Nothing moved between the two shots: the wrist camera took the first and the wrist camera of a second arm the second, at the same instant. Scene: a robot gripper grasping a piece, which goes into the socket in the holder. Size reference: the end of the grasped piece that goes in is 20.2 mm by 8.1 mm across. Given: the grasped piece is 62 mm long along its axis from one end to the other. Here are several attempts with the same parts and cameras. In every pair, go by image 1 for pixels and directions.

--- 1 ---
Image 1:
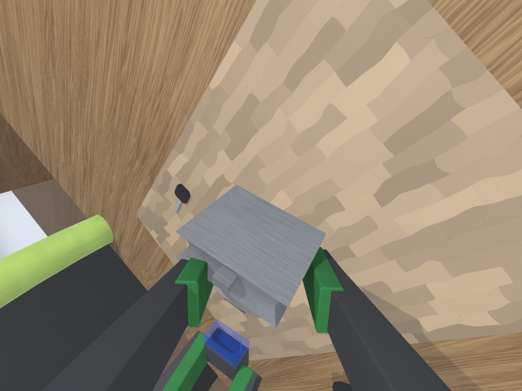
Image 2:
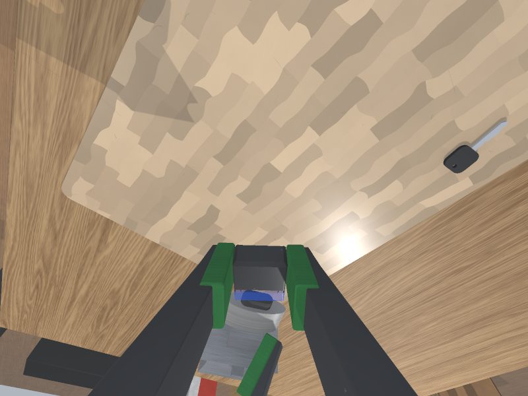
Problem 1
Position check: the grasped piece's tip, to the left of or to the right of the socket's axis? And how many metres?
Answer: 0.0080 m right

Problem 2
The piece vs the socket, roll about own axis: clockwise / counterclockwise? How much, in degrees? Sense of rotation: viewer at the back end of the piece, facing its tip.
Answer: 3° counterclockwise

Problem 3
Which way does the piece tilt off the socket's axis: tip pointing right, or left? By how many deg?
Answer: 8° left
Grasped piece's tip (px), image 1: (237, 300)
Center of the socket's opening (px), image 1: (225, 338)
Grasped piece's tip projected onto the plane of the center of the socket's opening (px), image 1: (237, 324)

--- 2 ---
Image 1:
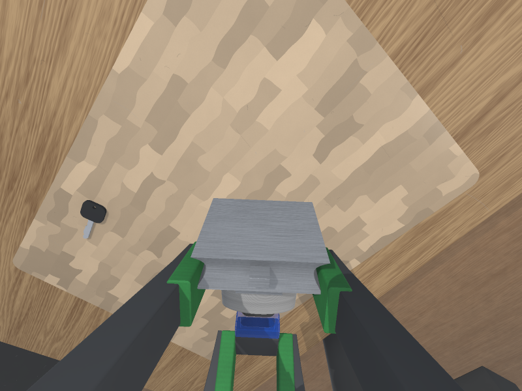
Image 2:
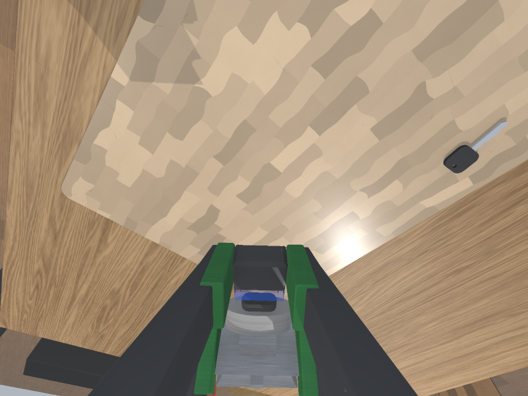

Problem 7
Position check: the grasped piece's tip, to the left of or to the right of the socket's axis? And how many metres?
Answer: 0.0000 m

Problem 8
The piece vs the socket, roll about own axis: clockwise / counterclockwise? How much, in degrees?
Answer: 0°

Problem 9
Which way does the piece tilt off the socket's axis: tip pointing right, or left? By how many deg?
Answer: 0°
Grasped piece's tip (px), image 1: (258, 310)
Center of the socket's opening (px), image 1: (257, 318)
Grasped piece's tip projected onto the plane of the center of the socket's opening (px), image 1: (257, 318)
